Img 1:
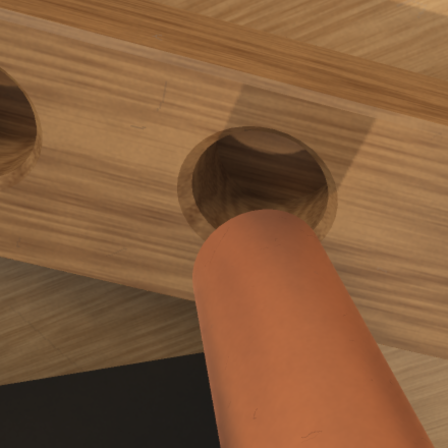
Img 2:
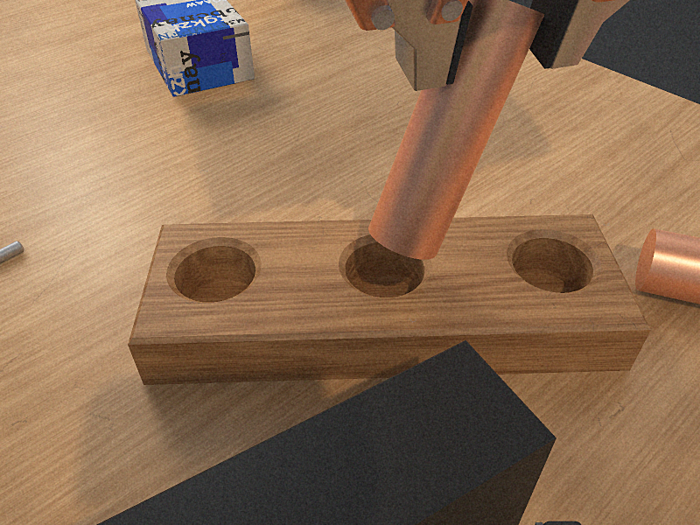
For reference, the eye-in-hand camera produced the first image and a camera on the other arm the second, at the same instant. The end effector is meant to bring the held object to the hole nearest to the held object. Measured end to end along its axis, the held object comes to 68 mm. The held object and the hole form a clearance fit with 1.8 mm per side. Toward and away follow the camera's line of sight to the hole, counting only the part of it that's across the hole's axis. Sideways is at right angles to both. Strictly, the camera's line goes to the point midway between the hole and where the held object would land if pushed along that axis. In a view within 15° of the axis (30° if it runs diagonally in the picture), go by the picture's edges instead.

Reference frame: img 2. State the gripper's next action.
Swing the held object's rear end 17 degrees left and 18 degrees toward the camera, pivoting on its tip. Shift the held object 4.8 mm left and 3.6 mm away from the camera. Then guide it straight in.
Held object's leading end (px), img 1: (259, 269)
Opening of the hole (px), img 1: (257, 197)
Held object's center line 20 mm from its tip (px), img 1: (283, 335)
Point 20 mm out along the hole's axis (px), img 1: (227, 269)
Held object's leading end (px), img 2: (402, 239)
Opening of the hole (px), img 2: (385, 263)
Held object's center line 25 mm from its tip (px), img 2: (435, 161)
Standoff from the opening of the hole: 13.4 mm
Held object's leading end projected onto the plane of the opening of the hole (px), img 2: (400, 272)
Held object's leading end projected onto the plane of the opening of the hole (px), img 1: (276, 221)
